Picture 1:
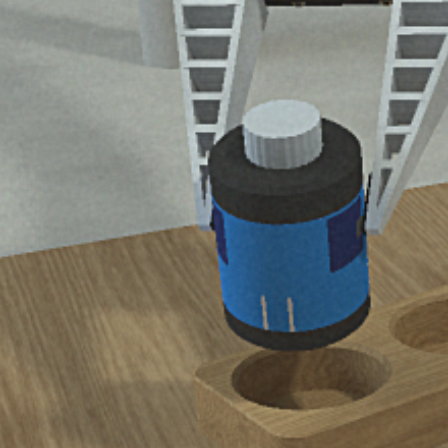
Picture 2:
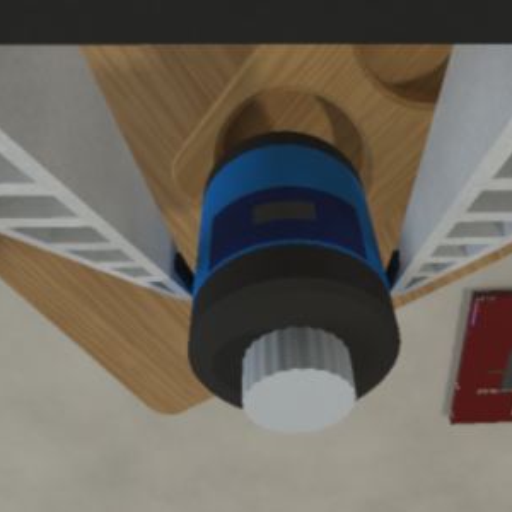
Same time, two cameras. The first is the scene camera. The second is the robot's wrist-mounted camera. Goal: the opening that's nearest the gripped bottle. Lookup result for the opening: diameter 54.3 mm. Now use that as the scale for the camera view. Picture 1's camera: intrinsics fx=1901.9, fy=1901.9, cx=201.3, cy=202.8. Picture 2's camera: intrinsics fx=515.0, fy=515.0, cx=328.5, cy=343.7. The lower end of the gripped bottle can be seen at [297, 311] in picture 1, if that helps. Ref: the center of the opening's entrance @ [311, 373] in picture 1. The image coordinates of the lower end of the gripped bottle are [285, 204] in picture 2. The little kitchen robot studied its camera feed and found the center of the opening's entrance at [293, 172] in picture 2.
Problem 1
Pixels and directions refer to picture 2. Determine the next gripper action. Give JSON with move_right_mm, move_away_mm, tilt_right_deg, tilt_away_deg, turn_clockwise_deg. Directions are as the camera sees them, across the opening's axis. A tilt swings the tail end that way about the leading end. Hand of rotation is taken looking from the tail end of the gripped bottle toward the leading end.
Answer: {"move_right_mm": 2.4, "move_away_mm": -1.8, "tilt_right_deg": -5, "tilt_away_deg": -11, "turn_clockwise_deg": 0}
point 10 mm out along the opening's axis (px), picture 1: [308, 348]
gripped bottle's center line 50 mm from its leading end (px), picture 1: [287, 192]
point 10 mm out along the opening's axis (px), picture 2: [293, 182]
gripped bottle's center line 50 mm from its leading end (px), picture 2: [293, 313]
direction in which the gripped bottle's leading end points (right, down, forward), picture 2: [-0.10, -0.75, 0.65]
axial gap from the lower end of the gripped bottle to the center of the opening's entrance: 25.1 mm
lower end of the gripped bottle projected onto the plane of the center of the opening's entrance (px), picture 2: [286, 176]
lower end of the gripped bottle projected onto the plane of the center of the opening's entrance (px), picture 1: [302, 374]
